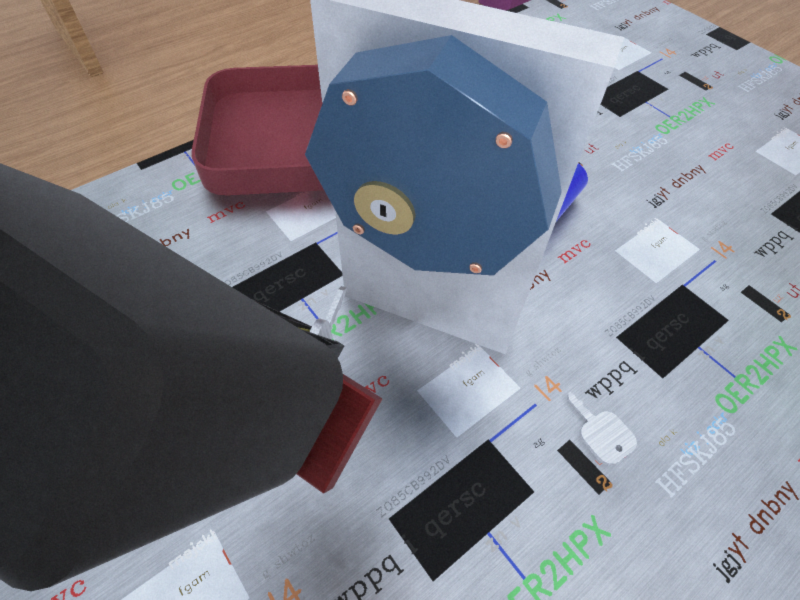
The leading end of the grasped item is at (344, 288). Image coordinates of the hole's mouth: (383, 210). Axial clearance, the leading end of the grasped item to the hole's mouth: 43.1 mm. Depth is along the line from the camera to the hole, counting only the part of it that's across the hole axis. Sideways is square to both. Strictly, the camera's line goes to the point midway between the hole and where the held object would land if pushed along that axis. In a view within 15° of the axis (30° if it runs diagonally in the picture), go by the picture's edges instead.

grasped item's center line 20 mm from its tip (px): (326, 330)
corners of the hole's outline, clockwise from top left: (380, 203), (386, 205), (386, 217), (380, 215)
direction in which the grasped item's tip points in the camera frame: [0.29, -0.82, 0.49]
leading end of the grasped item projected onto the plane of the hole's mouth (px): (386, 216)
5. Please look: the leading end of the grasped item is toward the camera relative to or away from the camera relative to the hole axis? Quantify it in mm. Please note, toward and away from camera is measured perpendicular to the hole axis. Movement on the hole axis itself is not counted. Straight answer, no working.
away, 1.8 mm
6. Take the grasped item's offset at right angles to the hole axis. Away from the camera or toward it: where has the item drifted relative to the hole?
Away from it
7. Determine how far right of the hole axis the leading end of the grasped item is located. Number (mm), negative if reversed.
2.6
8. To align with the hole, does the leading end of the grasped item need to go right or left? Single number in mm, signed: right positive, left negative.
-2.6
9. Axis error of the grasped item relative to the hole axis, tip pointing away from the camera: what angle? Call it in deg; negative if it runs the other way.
-2
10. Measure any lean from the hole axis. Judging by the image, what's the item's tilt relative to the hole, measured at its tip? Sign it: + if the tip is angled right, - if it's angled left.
-7°
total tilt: 7°
